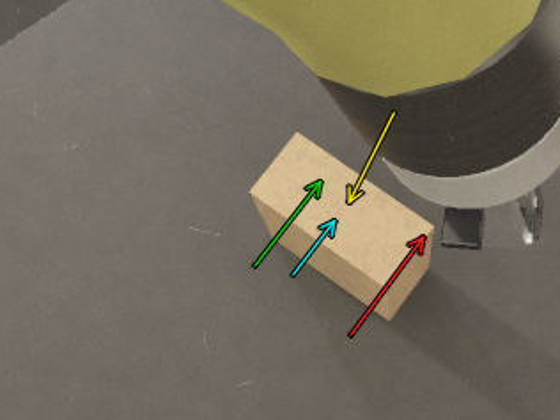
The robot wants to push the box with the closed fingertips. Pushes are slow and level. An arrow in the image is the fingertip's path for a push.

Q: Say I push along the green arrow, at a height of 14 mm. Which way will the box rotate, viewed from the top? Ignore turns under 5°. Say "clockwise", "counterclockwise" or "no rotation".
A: clockwise
